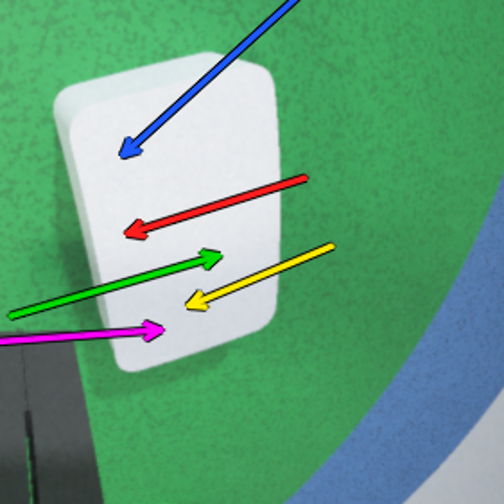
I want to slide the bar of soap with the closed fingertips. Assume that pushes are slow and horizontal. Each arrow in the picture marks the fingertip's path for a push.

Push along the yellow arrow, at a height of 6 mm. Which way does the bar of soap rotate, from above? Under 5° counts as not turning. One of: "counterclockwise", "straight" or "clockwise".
clockwise
